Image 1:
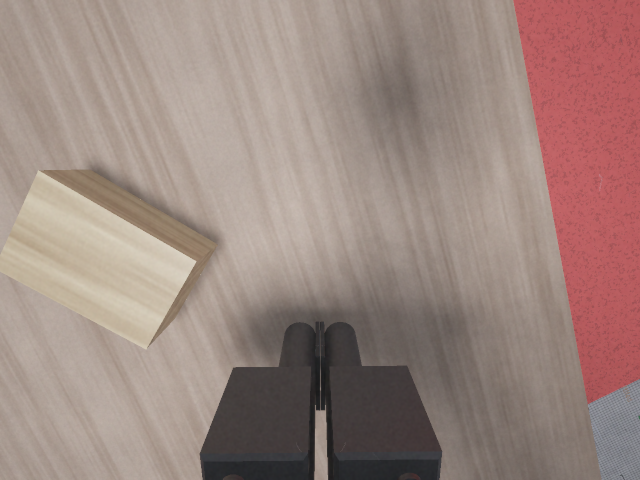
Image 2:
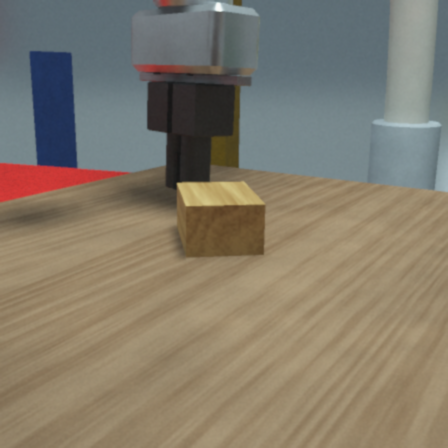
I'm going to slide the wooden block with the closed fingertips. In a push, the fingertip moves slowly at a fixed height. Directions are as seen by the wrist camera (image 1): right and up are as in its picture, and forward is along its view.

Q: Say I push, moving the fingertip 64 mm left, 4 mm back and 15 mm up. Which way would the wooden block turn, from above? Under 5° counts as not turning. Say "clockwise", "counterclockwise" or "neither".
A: clockwise

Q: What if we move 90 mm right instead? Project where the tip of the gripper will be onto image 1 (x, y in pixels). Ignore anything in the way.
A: [540, 345]
